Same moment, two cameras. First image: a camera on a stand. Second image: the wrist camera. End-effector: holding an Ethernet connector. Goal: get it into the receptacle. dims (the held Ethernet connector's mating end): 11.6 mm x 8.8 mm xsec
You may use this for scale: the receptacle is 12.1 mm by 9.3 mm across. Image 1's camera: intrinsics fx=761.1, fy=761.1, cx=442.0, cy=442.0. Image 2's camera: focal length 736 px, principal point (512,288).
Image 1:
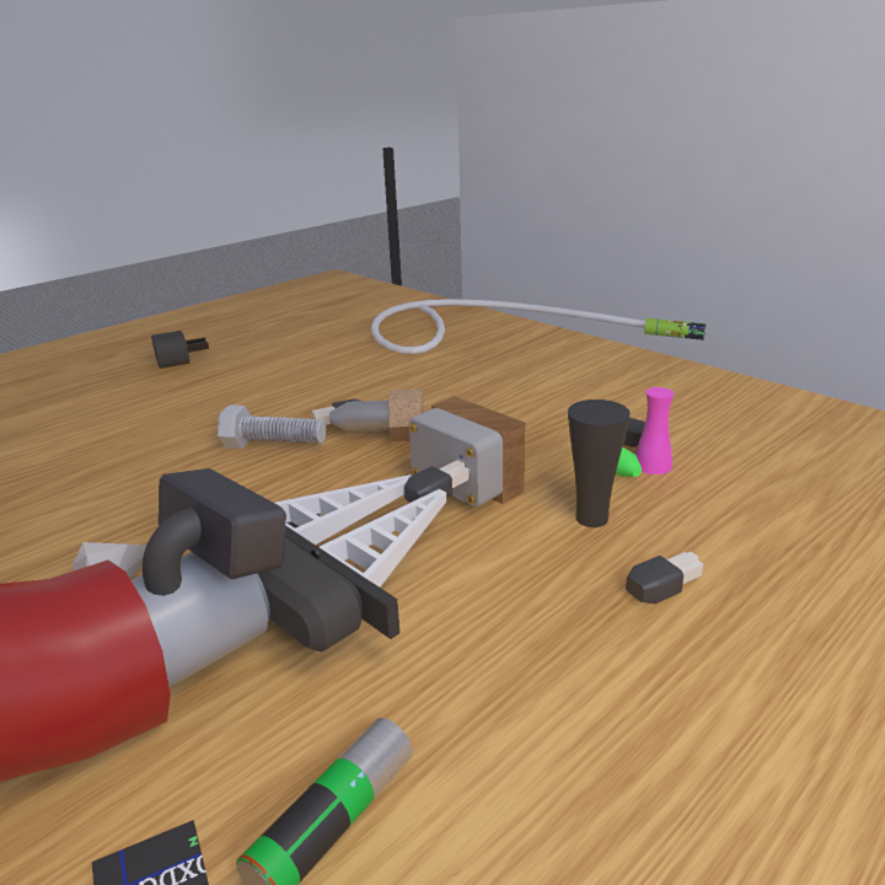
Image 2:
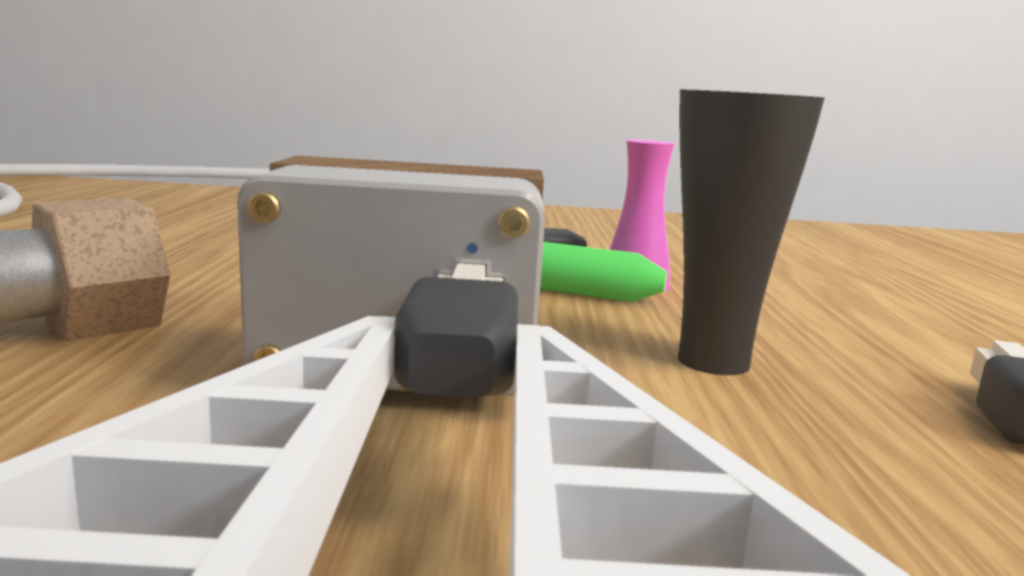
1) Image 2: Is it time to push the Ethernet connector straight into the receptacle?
Yes. It's lined up and straight, so slide it straight in.

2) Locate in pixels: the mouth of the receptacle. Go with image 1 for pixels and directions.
(461,470)

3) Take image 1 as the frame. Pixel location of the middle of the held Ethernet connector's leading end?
(461,470)

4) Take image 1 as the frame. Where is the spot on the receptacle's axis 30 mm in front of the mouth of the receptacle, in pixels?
(421,491)

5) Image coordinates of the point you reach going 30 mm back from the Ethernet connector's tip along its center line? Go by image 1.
(421,491)

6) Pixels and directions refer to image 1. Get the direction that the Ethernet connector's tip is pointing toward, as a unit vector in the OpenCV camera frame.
[0.72, -0.34, 0.61]

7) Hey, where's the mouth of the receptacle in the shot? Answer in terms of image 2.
(470,293)

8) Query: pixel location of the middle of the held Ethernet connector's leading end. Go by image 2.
(470,293)

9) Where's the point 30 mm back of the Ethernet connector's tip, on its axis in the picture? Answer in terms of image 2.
(455,348)

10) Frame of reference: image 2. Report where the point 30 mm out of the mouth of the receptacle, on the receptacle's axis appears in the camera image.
(456,349)

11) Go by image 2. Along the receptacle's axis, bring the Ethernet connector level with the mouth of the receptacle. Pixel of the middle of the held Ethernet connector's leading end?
(470,292)

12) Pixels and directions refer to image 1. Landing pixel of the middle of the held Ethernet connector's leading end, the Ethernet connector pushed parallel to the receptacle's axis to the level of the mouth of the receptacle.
(461,470)

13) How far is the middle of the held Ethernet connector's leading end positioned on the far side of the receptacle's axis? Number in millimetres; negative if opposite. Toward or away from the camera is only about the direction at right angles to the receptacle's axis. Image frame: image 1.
0
